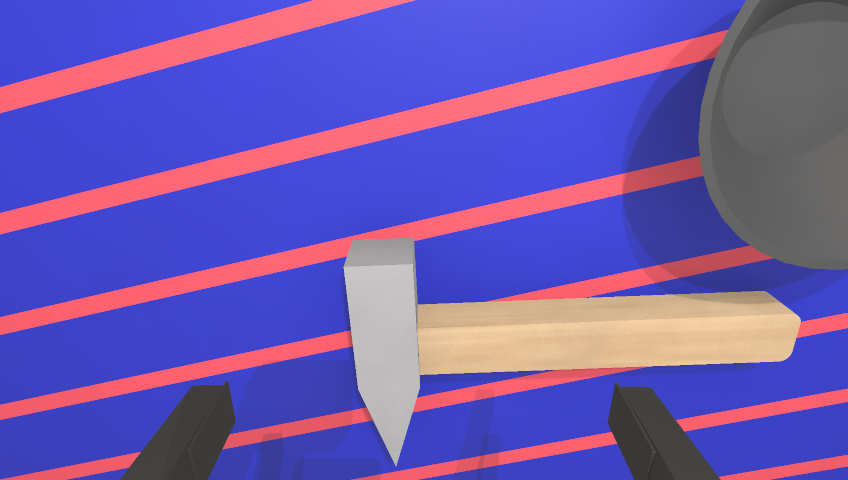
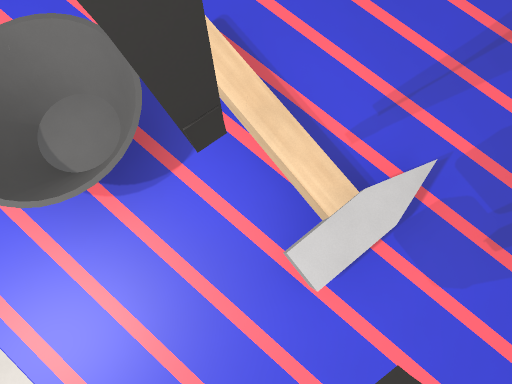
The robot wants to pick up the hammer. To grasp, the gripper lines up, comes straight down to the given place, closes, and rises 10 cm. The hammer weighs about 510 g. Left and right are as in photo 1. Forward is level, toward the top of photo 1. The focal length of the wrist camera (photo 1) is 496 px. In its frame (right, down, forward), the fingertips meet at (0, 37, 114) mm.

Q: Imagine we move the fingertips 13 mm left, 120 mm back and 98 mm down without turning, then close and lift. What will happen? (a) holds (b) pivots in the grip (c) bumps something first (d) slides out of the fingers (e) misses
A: e
